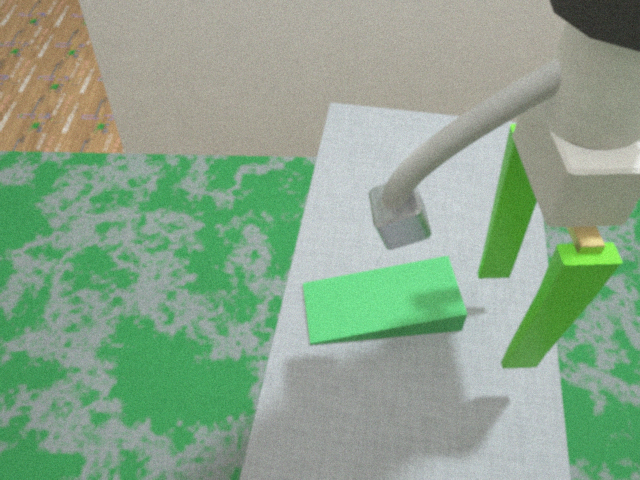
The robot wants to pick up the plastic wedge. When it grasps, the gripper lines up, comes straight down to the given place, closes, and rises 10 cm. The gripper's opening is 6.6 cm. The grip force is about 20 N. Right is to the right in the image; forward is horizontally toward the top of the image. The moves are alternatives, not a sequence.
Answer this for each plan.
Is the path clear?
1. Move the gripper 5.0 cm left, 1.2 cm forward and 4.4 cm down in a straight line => No.
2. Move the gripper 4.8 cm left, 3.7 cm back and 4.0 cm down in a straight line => No.
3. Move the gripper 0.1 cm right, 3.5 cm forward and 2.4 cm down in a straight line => Yes.
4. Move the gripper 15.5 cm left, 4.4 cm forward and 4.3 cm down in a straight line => No.
